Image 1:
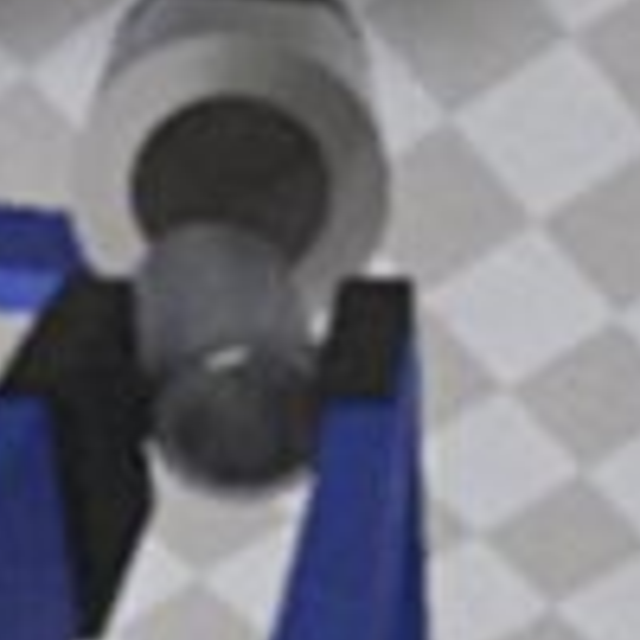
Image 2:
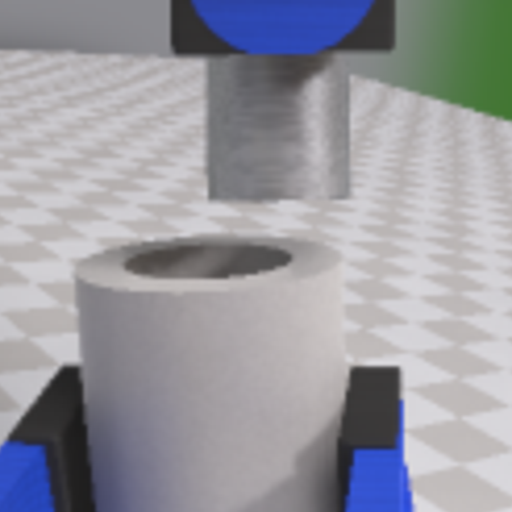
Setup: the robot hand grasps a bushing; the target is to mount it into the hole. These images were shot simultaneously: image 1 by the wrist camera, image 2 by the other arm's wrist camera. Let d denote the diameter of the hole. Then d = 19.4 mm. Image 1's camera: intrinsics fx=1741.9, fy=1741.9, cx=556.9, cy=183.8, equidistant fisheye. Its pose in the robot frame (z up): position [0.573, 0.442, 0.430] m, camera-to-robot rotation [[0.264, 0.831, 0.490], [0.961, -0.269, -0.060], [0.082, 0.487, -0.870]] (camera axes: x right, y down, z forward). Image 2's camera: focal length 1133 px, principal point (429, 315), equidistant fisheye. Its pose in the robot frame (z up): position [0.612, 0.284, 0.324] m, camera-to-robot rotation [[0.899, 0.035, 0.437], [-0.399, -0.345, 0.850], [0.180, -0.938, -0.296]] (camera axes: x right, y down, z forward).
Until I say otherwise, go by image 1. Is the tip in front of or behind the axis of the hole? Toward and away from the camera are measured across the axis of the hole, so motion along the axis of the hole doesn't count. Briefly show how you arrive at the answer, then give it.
Image 1: tip at (208, 303), hole at (230, 192)
Image 2: tip at (279, 200), hole at (208, 260)
Let g be the gap along the axis, d the offset away from image 1's camera, and s the offset to the right in image 1
s ≈ -1.2 mm
In image 1 it looks 10.3 mm out along the axis: 0.33 g + 0.94 d + 0.01 s = 10.3
In image 2 it looks 6.2 mm out along the axis: 0.98 g - 0.04 d + 0.2 s = 6.2
Solving: g = 6.9 mm, d = 8.5 mm
Answer: Behind

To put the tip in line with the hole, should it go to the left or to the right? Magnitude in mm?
Right, 1.2 mm

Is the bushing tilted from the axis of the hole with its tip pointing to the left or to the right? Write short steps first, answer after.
Tip at (208, 303)
20 mm back along its center line: (240, 397)
If it were straight, that would be at (200, 400)
The difference has a component of 39.1 px to the right
At about 12.29 px/mm, that's 39.1 / 12.29 = 3.2 mm
Its rear end leans asin(3.2 / 20) = 9° that way, so its tip points to the left
Answer: Left

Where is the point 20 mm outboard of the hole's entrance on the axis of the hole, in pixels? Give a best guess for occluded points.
(224, 272)

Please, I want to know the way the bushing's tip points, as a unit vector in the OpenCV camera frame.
[-0.31, -0.32, 0.90]

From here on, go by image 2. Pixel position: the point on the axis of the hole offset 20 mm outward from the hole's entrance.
(201, 81)

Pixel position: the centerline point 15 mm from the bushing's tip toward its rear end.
(277, 63)

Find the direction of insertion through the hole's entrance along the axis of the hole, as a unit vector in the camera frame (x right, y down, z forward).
[0.00, 0.97, 0.26]

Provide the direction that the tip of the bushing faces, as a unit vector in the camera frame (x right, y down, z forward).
[0.02, 0.99, 0.10]

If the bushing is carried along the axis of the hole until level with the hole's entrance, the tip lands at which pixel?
(281, 262)

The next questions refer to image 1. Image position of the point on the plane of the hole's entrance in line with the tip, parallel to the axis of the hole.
(210, 275)

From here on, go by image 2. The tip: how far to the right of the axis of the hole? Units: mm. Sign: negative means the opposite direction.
8.2

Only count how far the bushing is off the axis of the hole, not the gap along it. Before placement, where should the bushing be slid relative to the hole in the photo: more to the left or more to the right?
It should be slid more to the left.
